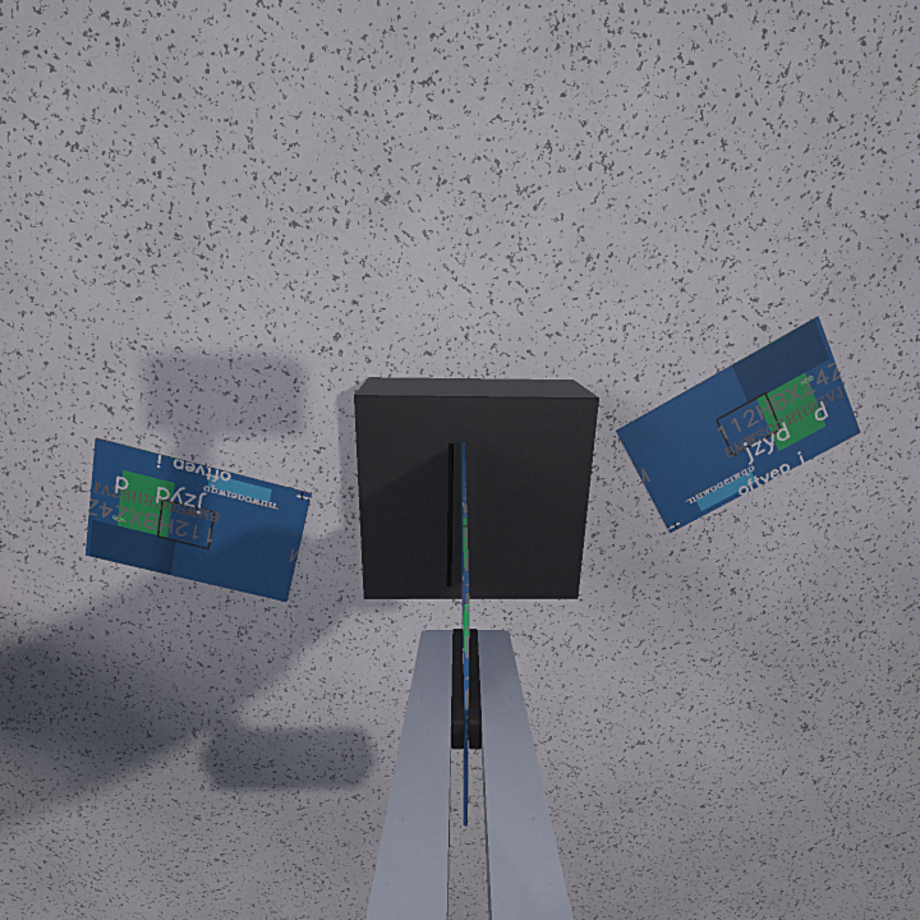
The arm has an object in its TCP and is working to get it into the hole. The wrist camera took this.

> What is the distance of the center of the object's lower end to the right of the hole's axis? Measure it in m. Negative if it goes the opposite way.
+0.0046
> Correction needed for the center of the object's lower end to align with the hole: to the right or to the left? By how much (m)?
left, 0.0046 m
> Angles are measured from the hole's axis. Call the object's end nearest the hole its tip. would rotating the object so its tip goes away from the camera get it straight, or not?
yes
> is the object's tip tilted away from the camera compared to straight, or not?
no
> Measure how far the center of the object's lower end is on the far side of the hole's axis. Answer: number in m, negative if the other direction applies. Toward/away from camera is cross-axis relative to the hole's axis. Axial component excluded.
-0.0016
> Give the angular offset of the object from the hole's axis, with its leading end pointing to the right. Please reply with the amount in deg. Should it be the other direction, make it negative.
+2
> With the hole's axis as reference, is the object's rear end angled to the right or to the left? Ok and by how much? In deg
left, 2°
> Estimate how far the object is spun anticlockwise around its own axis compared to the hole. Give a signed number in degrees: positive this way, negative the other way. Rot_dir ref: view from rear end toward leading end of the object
+1
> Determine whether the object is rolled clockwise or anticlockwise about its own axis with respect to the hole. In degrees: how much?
anticlockwise, 1°
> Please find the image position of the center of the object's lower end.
(463, 517)
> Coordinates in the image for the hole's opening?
(450, 518)
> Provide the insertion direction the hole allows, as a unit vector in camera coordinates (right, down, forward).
[-0.03, -0.32, 0.95]
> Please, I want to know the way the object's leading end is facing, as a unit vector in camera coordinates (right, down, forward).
[0.00, -0.35, 0.94]
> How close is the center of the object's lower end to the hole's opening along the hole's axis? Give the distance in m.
0.0033 m
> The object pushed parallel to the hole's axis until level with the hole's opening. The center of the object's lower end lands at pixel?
(463, 513)
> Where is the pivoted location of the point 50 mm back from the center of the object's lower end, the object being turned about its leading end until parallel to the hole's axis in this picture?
(470, 601)
